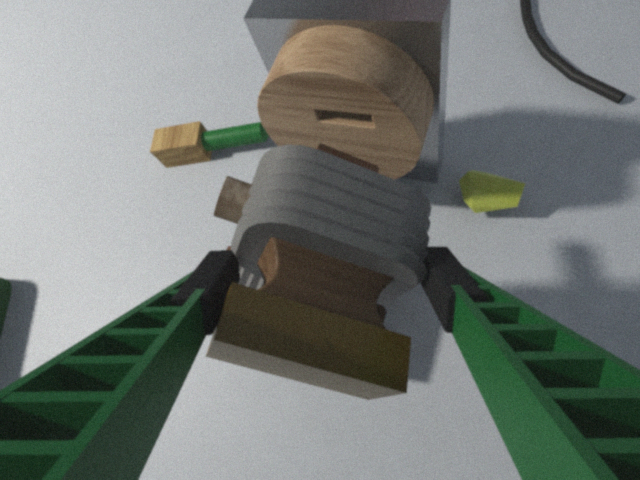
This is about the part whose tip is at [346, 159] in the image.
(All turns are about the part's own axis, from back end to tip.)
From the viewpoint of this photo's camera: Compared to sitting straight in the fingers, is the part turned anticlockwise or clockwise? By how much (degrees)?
21 deg clockwise

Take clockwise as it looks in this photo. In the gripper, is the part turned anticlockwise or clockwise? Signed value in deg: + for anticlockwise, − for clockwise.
-21

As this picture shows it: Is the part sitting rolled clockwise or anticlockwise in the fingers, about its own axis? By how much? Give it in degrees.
21 deg clockwise

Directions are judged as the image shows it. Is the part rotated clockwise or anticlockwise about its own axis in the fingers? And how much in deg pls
21 deg clockwise
